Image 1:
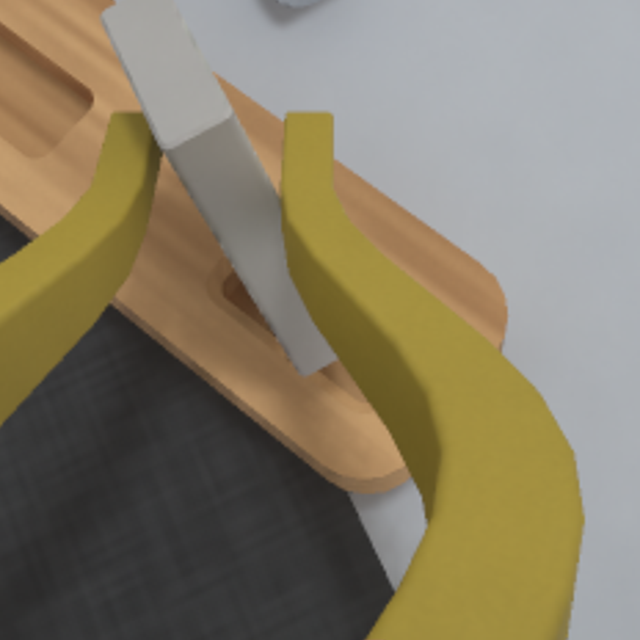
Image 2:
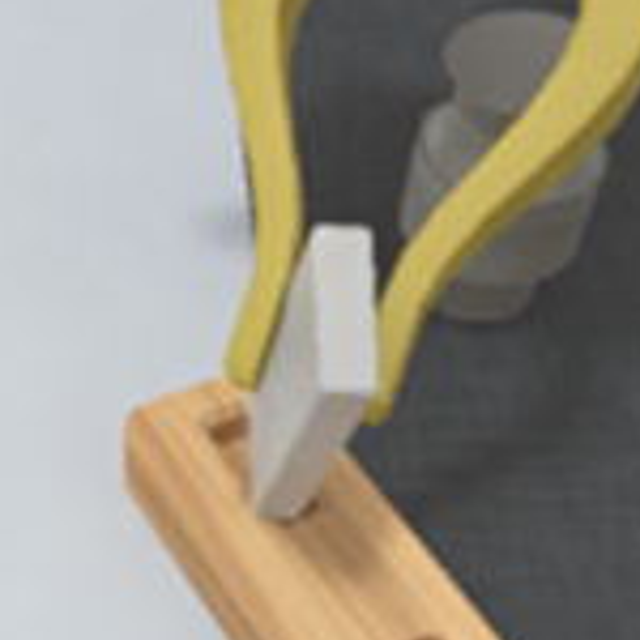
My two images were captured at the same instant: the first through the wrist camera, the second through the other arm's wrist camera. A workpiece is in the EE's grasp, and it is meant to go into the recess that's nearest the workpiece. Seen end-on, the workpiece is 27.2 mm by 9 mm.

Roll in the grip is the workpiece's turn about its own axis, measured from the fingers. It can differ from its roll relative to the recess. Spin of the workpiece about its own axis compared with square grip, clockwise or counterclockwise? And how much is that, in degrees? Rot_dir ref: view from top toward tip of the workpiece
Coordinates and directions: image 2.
24° counterclockwise
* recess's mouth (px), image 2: [263, 461]
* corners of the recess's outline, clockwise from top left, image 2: [203, 421], [249, 404], [325, 502], [278, 520]
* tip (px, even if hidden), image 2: [272, 451]
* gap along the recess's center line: 5.0 mm
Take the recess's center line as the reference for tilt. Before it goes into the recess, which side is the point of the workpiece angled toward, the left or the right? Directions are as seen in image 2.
It's angled toward the left.
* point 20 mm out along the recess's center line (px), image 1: [299, 272]
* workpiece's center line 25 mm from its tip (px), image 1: [235, 190]
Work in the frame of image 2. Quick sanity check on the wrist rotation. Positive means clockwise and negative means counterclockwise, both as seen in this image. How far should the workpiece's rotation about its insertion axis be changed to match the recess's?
-25°
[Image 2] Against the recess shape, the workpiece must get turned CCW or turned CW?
CCW
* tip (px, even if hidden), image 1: [295, 295]
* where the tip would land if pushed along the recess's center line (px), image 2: [269, 470]
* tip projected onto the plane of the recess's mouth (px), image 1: [298, 305]
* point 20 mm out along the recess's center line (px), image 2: [275, 379]
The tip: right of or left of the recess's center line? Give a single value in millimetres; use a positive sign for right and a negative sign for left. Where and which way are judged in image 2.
1.4
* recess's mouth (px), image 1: [311, 316]
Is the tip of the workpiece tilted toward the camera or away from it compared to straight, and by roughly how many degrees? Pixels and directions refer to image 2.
Away from the camera, 19°
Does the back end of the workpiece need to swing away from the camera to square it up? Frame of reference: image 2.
Yes
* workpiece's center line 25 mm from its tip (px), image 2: [305, 387]
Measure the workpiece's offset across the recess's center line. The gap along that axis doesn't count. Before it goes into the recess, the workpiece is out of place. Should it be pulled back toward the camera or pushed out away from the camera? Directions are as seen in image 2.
Pushed out
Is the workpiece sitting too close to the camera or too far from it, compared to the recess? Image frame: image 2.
Too close
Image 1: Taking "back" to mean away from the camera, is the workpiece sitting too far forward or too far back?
too far back
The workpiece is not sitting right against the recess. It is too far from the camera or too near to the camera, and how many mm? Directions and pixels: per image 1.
Too far from the camera, by 2.2 mm.
